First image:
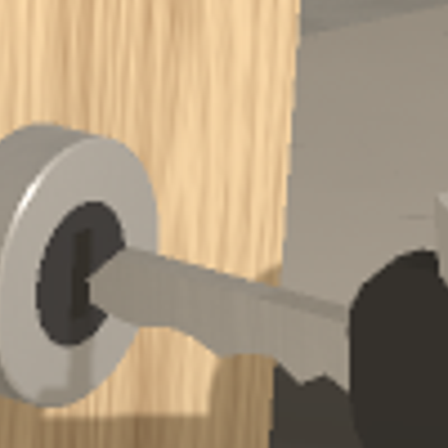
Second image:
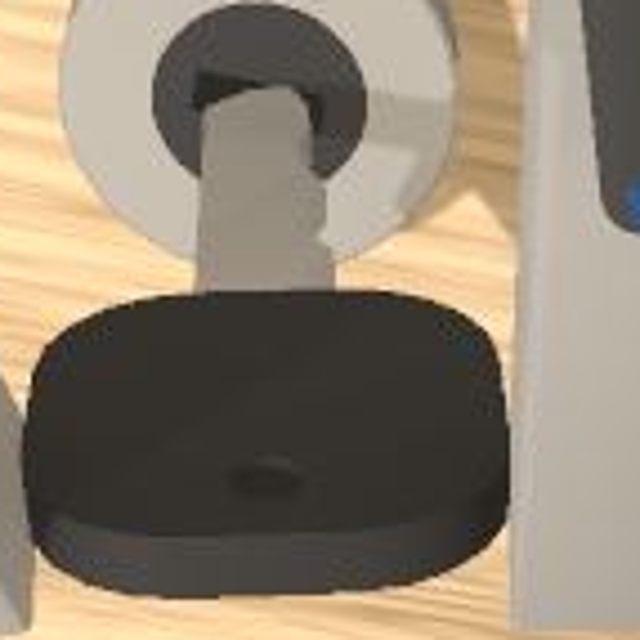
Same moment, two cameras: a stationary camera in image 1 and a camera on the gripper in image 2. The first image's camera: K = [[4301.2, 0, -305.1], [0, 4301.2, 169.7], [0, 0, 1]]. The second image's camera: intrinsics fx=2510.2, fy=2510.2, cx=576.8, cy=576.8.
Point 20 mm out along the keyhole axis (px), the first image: [248, 318]
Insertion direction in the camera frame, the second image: [-0.06, -0.59, 0.81]
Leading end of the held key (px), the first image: [96, 284]
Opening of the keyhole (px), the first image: [80, 274]
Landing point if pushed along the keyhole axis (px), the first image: [84, 280]
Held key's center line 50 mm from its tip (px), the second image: [268, 501]

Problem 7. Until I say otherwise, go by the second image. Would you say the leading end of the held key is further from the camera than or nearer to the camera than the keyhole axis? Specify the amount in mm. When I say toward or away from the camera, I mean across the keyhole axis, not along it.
Nearer, 1 mm

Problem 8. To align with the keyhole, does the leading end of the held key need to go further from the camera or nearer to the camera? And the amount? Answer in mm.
Further, 1 mm
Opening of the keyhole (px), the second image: [259, 103]
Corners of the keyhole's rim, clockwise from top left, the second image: [197, 69], [329, 96], [320, 136], [190, 109]
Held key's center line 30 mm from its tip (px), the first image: [358, 357]
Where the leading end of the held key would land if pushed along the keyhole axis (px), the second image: [273, 97]
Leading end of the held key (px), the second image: [272, 107]
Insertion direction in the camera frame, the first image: [-0.75, -0.20, 0.62]

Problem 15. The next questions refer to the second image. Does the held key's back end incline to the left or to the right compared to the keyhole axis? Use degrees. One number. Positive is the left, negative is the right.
-1.7

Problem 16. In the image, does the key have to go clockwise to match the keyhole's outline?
Yes.

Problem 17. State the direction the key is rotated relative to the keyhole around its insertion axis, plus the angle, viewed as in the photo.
counterclockwise, 13.5°

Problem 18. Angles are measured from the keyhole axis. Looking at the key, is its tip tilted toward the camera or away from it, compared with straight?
away

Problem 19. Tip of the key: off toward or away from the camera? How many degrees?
Away, 1.7°
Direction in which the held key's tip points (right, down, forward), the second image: [-0.09, -0.57, 0.82]
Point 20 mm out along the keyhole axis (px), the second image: [247, 241]
